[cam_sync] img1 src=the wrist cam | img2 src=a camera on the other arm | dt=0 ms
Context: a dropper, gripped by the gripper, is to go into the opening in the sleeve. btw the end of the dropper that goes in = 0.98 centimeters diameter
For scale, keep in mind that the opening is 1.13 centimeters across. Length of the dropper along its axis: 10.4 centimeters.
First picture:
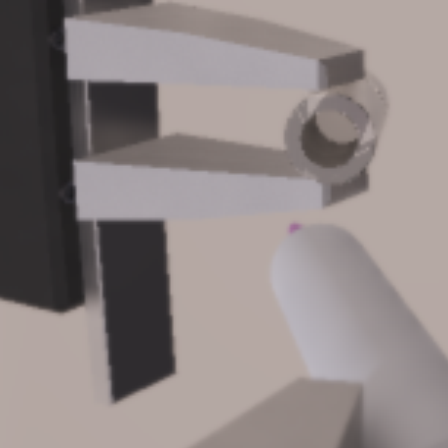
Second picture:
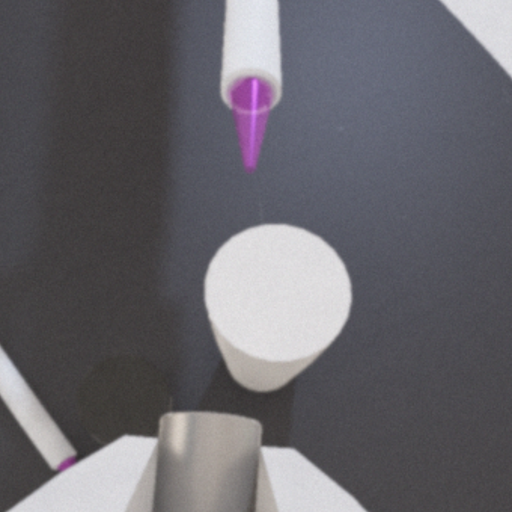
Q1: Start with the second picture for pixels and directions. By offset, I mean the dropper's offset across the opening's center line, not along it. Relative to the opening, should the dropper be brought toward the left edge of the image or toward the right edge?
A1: It should be brought toward the left edge.

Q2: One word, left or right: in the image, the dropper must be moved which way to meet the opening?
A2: left

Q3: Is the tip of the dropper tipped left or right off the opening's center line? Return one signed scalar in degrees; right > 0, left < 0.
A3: 1

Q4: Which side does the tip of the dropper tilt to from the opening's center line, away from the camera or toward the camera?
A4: Toward

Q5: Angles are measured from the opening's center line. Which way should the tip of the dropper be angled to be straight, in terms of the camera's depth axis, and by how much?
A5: Away from the camera, 15°

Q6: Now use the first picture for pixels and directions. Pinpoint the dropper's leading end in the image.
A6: (294, 229)

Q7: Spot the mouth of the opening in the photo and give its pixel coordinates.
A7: (329, 139)

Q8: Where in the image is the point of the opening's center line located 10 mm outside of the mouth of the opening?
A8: (324, 150)

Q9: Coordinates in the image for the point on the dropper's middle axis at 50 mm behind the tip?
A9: (351, 325)

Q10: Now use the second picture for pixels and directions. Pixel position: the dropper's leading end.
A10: (249, 169)

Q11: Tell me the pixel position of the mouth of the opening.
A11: (211, 421)

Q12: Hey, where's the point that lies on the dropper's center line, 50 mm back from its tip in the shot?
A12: (251, 33)

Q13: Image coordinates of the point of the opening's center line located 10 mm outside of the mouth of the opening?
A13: (215, 366)

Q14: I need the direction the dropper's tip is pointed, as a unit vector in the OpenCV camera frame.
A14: [-0.06, 0.81, -0.58]

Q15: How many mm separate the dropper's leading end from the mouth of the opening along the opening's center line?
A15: 50.9 mm

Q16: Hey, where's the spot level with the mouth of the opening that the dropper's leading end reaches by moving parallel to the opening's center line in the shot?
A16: (233, 422)

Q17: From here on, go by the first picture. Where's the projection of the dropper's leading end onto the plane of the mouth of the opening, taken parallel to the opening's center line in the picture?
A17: (329, 159)

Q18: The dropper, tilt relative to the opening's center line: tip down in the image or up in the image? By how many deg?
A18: Down, 1 deg

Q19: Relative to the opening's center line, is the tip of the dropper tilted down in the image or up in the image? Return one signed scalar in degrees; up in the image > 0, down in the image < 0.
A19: -1

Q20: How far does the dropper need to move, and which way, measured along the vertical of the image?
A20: 3.9 mm toward the top

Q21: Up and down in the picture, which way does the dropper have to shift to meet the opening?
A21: Up
